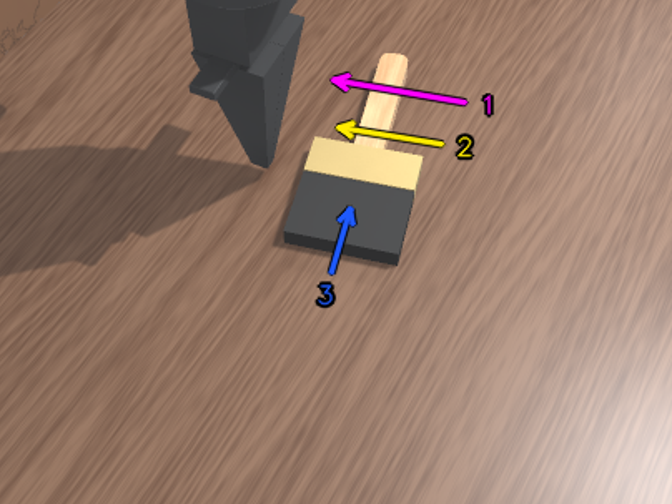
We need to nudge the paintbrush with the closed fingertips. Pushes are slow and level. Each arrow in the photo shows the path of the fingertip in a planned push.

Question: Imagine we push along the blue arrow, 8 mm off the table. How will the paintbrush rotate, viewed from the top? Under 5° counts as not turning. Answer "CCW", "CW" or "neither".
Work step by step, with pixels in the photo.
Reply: The push goes from [331, 272] to [350, 209].
In the photo, it goes mostly up.
The center of mass is at [363, 168].
The push's line passes through the center of mass.
Pushing up, through the center of mass, slides it with almost no turn.
Answer: neither
